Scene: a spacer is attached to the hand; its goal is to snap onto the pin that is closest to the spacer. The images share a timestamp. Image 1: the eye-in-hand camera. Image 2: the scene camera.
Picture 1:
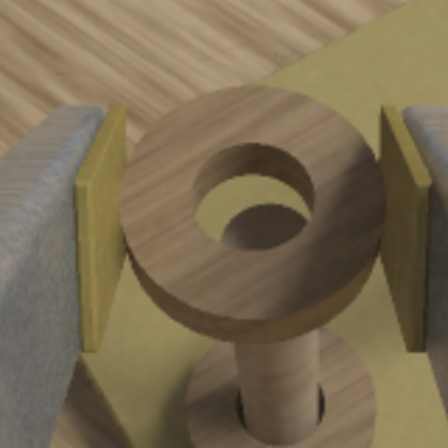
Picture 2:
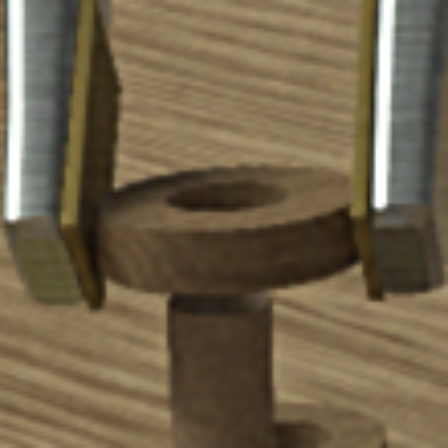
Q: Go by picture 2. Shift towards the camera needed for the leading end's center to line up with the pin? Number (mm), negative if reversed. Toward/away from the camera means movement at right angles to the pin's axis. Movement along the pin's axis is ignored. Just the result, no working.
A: 0
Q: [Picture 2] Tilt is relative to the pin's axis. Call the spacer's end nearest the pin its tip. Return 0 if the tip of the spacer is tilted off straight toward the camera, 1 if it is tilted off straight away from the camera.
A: 0
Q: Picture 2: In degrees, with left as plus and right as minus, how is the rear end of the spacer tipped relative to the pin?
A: +2°
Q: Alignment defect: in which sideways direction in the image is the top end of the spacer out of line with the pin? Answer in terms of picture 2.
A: Left
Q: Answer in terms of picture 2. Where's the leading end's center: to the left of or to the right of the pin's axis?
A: Right
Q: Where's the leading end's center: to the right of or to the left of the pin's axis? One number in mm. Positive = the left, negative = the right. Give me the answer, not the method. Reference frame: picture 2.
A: -1
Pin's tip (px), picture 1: (268, 245)
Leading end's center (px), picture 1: (252, 226)
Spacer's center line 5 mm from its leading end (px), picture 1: (252, 203)
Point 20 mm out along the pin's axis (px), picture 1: (260, 144)
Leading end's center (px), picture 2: (232, 261)
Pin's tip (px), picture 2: (219, 300)
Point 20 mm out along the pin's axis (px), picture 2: (213, 108)
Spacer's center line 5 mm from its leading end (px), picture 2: (229, 212)
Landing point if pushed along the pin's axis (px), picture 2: (233, 300)
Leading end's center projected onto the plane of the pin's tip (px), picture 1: (254, 245)
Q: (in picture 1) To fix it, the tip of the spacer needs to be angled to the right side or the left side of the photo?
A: It needs to be angled to the right side.
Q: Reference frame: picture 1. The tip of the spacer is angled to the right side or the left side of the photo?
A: It is angled to the left side.
